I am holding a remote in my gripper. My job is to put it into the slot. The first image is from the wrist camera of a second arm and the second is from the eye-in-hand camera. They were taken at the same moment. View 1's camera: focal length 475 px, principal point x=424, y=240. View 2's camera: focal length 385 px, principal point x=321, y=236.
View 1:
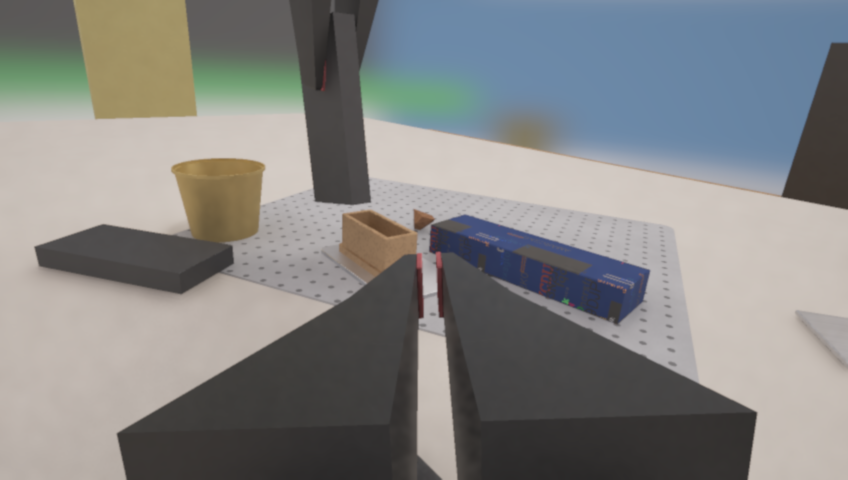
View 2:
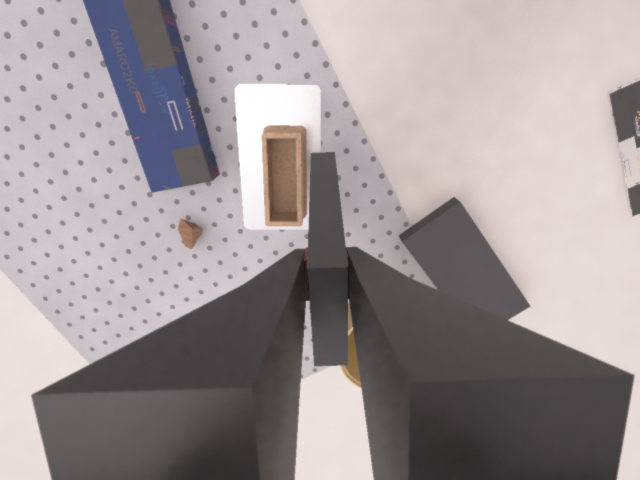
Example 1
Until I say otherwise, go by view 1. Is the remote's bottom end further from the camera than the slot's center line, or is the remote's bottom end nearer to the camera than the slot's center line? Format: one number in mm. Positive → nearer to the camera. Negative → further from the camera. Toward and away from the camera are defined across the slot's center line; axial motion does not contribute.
+9.9

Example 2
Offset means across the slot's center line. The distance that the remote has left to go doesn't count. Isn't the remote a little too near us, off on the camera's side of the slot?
Yes

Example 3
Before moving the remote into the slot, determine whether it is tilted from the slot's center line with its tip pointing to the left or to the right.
right

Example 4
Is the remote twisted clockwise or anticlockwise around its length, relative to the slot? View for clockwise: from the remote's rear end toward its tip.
anticlockwise

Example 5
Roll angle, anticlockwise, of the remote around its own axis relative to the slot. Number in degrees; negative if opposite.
+3

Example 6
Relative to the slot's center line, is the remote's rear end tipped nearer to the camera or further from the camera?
further

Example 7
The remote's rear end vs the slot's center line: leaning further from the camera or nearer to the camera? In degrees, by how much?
10 degrees further
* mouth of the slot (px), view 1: x=378, y=222
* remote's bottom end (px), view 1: x=341, y=202
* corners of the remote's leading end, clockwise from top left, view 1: x=314, y=202, x=332, y=199, x=371, y=202, x=352, y=205
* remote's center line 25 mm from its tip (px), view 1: x=337, y=157
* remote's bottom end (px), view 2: x=324, y=191
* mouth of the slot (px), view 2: x=282, y=181
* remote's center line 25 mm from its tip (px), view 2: x=325, y=214
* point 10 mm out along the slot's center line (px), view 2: x=281, y=185
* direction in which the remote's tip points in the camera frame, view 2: [-0.01, -0.54, 0.84]
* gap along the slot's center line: 15.2 mm
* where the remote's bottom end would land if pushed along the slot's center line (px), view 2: x=323, y=185
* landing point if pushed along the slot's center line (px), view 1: x=341, y=227

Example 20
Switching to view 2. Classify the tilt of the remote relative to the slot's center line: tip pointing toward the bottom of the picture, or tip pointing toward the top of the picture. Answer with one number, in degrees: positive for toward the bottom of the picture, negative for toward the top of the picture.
-12

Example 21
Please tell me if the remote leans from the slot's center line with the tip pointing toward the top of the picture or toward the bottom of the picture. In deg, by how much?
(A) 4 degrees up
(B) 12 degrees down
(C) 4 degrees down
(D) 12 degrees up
D
